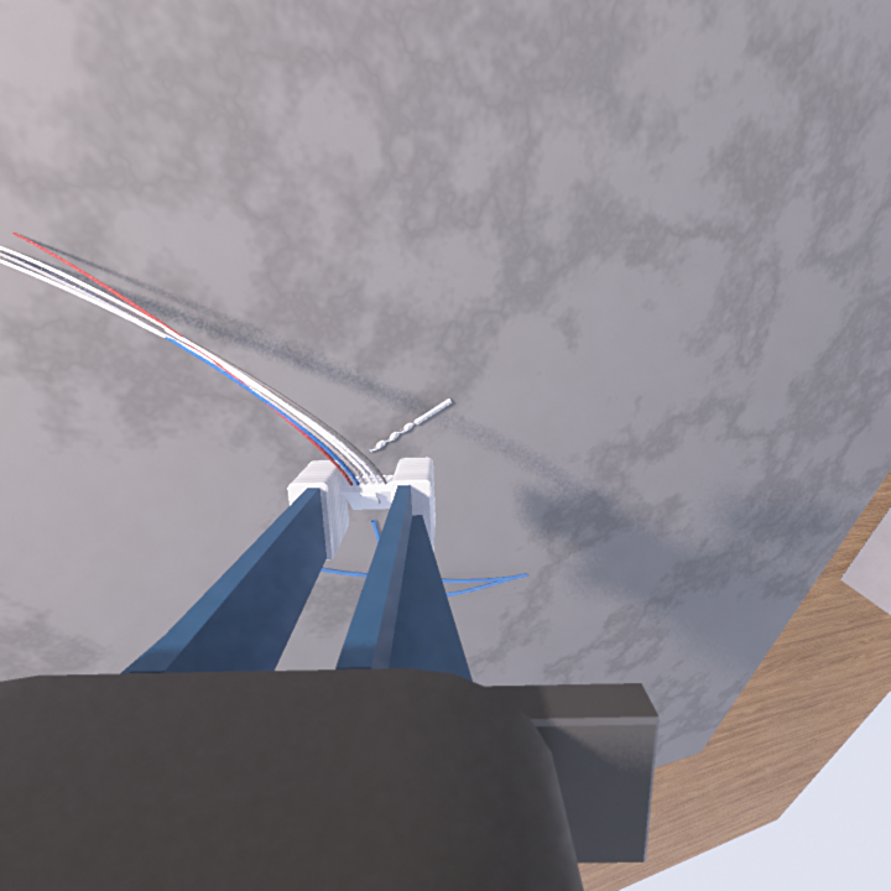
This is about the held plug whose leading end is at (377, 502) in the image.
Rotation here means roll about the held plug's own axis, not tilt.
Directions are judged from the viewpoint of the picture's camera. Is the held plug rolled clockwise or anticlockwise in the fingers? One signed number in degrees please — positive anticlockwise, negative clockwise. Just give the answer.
0

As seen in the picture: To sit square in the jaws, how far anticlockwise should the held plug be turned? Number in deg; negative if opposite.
0
